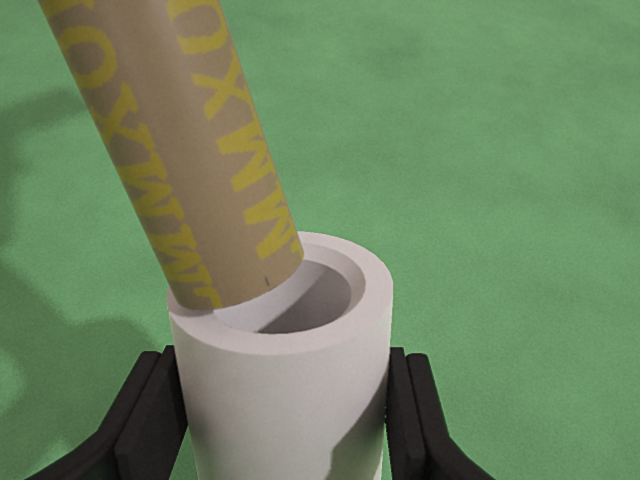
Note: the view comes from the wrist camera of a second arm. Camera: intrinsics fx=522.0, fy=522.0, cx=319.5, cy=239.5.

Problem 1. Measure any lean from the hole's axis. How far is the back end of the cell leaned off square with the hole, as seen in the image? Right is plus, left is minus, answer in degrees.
-15°

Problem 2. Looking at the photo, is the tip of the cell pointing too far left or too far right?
It's pointing too far right.

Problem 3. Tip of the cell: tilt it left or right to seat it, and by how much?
Left by 15°

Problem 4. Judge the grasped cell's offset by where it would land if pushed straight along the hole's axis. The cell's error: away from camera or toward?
Toward the camera.

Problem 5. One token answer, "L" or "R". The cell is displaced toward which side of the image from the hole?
L

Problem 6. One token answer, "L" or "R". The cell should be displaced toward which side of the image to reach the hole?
R

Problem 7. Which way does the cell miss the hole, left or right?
left

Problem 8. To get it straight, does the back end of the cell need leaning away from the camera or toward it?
Toward the camera
